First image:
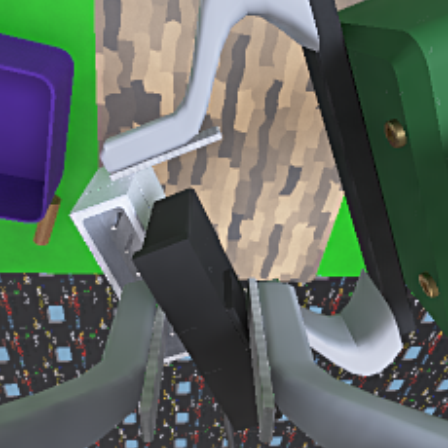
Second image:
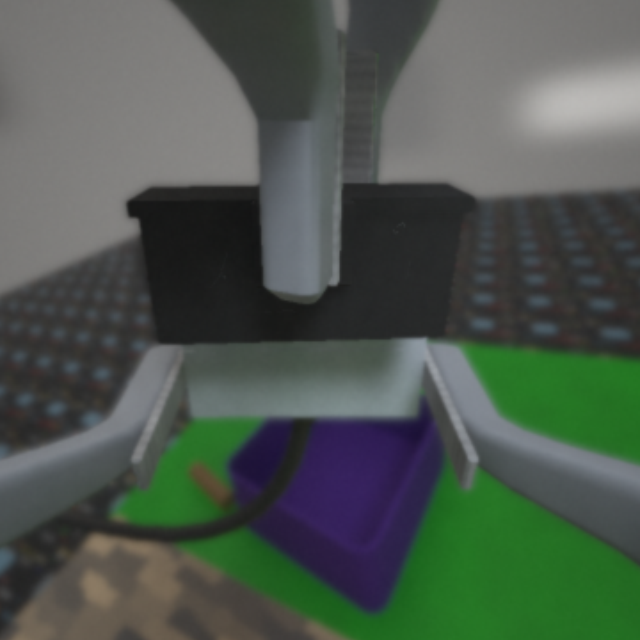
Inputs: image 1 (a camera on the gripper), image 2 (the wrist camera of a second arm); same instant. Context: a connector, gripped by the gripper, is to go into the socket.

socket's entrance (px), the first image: (143, 289)
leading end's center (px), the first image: (213, 272)
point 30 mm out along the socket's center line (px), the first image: (113, 420)
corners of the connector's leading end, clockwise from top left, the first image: (151, 202), (193, 185), (266, 333), (230, 345)
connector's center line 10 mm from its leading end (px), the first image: (214, 306)
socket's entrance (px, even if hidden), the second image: (303, 288)
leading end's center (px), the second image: (302, 325)
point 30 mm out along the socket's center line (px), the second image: (302, 116)
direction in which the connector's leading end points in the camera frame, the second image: [0.01, 0.94, 0.35]
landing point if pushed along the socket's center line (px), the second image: (302, 336)
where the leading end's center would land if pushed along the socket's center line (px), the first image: (213, 267)

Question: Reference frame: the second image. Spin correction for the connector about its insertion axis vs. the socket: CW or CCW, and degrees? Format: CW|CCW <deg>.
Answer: CW 2.3

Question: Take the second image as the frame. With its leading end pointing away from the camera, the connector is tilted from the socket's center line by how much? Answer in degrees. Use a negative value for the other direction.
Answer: 0.6

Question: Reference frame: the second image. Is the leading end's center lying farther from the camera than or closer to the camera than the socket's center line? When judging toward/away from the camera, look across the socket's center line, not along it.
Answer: closer

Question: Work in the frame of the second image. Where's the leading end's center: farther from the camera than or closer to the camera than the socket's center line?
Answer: closer

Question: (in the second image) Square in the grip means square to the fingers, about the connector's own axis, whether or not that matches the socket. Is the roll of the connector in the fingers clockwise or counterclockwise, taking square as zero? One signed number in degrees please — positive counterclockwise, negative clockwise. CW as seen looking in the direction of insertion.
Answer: 24.1

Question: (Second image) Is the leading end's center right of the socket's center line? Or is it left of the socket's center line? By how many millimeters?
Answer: 0.2 mm left
